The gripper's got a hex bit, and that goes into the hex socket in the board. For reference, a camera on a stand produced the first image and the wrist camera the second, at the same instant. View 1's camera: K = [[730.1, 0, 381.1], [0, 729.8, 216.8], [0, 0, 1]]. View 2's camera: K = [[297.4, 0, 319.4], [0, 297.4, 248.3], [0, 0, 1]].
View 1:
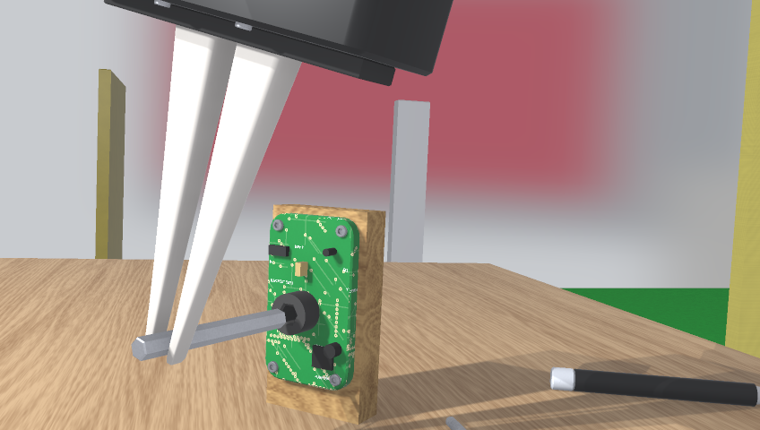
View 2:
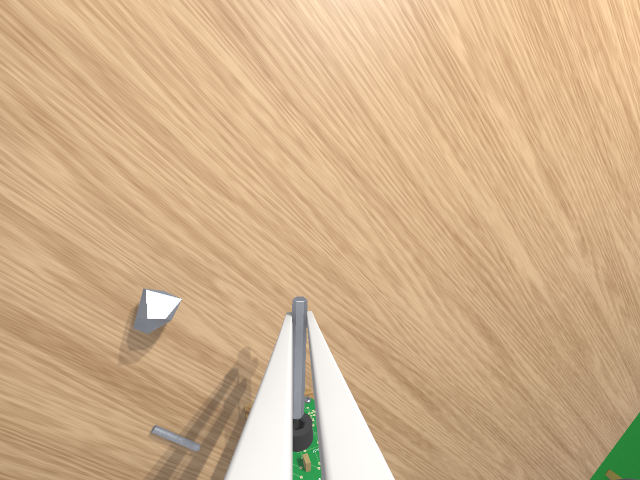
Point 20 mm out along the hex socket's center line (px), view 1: [259, 322]
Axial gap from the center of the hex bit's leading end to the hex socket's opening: 5.5 mm
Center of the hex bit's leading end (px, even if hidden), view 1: [279, 318]
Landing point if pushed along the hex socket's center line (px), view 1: [287, 316]
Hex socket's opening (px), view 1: [288, 314]
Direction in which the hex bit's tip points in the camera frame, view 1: [0.54, -0.03, 0.84]
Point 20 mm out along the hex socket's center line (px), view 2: [295, 394]

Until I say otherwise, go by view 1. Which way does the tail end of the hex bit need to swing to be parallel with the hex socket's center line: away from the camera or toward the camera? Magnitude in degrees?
Toward, 3.6°

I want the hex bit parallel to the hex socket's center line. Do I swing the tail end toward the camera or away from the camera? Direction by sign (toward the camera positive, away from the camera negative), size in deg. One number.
3.6
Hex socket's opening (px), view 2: [297, 423]
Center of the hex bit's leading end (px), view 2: [297, 414]

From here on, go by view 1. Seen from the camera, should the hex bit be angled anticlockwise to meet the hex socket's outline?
Yes

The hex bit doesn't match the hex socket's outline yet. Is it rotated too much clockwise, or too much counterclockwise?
It's rotated too much clockwise.

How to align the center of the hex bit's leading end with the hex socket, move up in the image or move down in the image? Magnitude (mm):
Up, 0.6 mm

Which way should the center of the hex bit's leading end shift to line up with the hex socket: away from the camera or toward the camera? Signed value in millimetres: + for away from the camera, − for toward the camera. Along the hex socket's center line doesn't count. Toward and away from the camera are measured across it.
-0.5

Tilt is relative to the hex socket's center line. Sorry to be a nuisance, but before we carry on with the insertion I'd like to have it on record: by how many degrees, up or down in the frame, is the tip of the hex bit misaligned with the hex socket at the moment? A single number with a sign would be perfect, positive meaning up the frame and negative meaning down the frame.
-1.6°
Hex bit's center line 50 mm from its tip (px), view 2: [299, 338]
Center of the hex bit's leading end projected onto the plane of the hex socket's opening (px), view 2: [297, 422]

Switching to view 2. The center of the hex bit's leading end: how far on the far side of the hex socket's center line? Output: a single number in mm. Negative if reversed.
0.7

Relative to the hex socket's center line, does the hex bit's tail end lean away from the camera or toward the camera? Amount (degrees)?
Away, 0.6°
